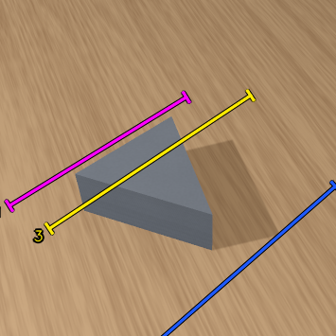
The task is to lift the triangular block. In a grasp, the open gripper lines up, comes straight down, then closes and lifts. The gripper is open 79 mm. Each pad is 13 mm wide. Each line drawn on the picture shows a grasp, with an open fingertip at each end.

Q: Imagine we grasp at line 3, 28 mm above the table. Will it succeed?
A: No
